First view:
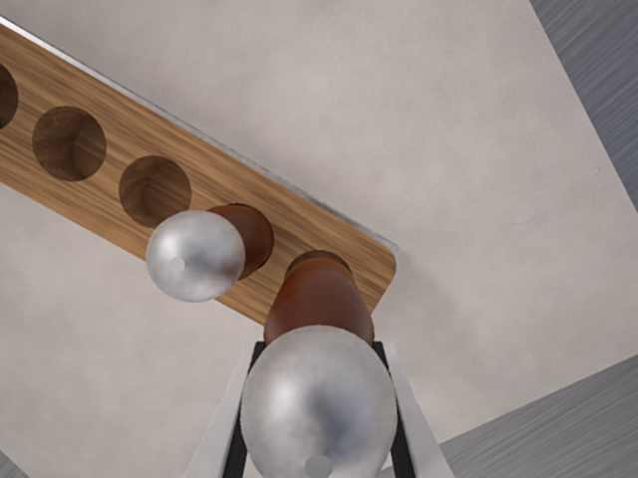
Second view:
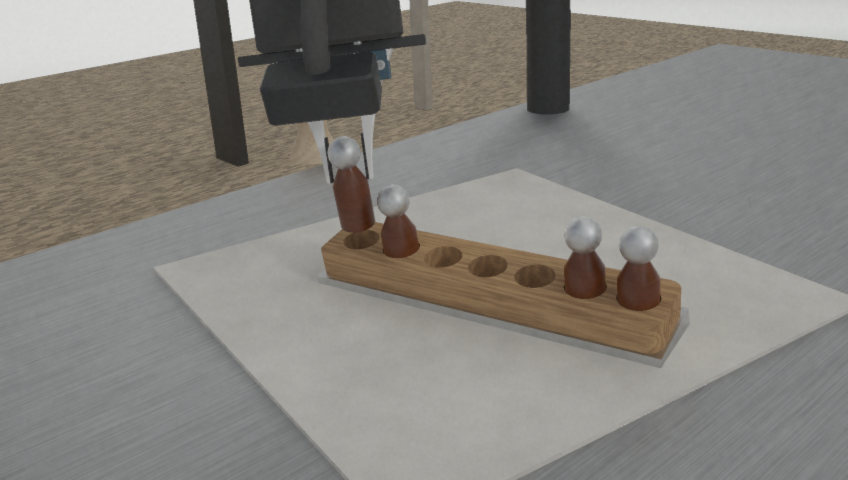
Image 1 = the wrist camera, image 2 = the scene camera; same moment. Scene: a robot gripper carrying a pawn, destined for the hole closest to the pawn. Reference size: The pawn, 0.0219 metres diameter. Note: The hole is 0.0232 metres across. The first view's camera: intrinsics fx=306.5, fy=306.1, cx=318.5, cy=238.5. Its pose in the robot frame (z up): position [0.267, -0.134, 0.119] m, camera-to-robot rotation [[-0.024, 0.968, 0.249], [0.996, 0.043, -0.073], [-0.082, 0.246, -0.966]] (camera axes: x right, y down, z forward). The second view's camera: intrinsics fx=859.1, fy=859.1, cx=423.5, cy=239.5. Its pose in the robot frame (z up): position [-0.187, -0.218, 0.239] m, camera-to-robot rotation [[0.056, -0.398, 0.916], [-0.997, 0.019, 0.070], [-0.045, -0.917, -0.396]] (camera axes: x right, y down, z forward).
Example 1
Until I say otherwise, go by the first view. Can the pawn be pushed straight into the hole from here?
Yes. It's lined up and straight, so slide it straight in.
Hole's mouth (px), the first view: (318, 284)
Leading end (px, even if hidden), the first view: (319, 294)
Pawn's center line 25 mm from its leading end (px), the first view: (319, 328)
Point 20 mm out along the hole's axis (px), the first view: (318, 304)
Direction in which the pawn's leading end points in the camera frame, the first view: [0.00, -0.11, 0.99]
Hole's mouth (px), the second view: (361, 239)
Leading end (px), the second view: (358, 223)
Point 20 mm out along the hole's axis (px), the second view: (356, 212)
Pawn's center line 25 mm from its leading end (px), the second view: (351, 188)
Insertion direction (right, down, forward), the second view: [0.13, 0.85, 0.52]
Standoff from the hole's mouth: 11.6 mm
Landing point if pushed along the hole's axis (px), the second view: (361, 239)
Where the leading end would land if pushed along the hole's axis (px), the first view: (319, 284)
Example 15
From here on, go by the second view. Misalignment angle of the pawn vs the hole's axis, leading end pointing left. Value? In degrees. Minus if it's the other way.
0
